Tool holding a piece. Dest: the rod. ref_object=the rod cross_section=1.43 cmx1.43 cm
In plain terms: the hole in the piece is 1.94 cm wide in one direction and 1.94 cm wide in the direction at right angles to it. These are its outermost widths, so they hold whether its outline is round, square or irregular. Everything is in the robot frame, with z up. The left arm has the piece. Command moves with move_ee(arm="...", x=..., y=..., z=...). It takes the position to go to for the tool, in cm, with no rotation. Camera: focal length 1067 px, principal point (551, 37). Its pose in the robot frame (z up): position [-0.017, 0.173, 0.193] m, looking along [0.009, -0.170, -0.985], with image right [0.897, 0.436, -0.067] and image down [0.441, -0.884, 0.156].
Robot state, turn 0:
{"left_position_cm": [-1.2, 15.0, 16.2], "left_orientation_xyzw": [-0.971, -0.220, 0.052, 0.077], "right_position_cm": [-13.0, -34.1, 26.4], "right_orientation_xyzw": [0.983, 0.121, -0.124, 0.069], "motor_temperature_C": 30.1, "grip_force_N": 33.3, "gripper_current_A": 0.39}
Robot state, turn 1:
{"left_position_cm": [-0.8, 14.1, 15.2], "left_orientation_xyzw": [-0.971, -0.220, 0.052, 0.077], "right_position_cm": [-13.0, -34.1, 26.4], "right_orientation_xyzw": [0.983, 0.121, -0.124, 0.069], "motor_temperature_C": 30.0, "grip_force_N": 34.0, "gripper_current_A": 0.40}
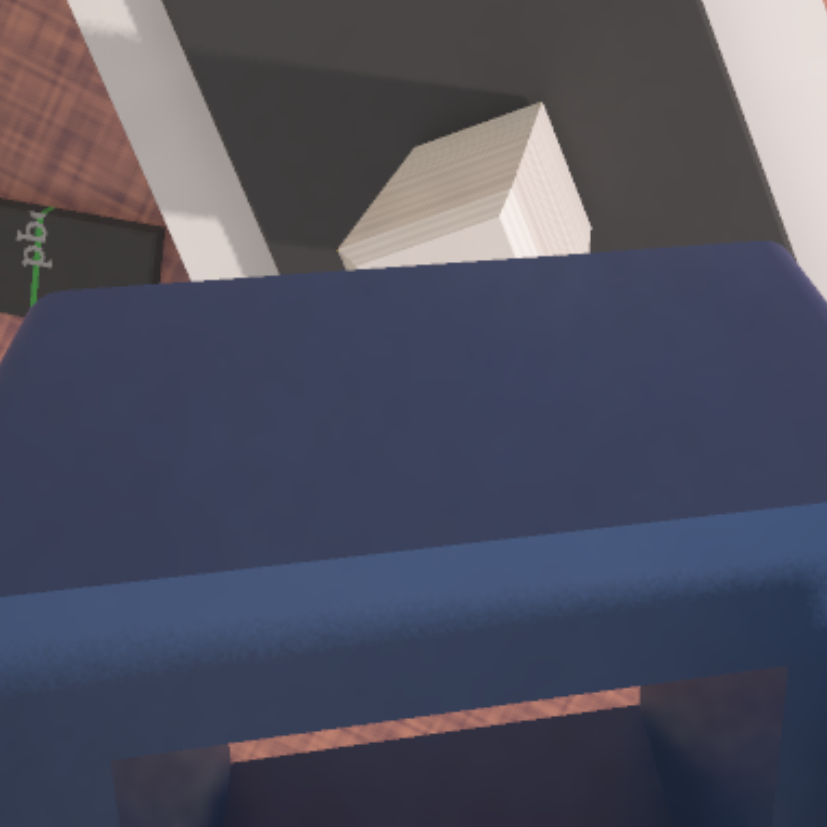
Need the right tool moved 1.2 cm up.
move_ee(arm="right", x=-13.0, y=-34.1, z=27.6)
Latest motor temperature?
30.0 C
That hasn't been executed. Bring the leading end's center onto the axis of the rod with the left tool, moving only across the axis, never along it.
move_ee(arm="left", x=-1.1, y=13.8, z=15.2)
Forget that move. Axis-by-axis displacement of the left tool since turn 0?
[0.4, -0.9, -1.0]
